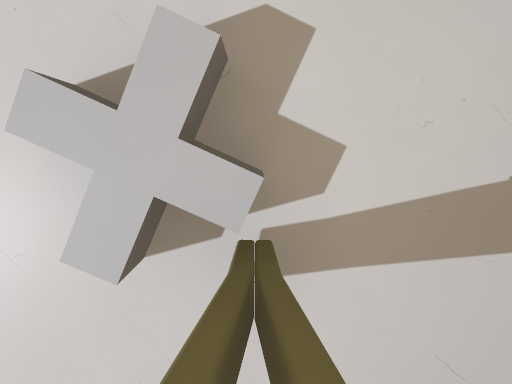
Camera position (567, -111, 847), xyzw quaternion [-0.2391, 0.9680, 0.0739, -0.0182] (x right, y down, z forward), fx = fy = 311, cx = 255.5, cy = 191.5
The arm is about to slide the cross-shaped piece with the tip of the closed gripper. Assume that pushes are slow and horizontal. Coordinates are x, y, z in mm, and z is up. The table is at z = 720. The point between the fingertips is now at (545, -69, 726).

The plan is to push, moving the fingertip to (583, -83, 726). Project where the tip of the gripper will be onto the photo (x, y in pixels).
(185, 188)

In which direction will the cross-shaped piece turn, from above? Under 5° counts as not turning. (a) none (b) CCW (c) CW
b

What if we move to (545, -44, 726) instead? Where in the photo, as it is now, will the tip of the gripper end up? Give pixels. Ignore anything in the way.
(226, 313)

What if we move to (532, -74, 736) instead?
(291, 277)
